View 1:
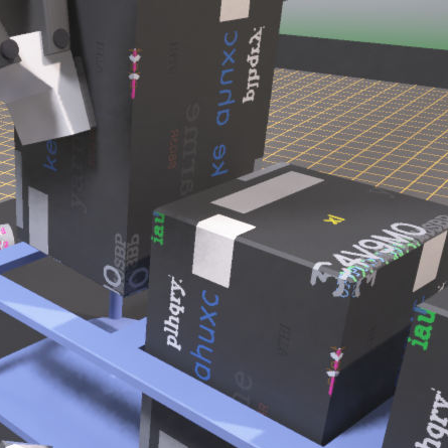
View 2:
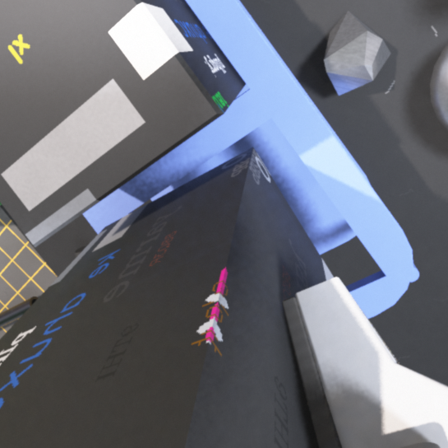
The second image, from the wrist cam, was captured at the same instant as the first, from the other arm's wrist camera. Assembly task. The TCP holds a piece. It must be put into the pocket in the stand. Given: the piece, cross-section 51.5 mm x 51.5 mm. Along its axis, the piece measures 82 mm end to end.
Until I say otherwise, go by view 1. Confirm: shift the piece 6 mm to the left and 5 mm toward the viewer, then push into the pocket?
No. Roll the piece 5 degrees anticlockwise, as seen from its tail end. Then make that move, and slide it straight in.
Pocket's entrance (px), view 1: (110, 271)
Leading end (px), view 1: (131, 245)
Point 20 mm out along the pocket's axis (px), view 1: (112, 212)
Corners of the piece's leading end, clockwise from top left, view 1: (20, 240), (136, 204), (247, 251), (124, 297)
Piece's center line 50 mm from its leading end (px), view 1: (138, 84)
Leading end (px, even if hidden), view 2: (221, 264)
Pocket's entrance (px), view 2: (247, 242)
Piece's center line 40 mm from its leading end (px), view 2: (190, 386)
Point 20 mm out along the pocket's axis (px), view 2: (241, 283)
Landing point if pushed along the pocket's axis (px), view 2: (224, 250)
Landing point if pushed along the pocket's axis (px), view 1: (130, 265)
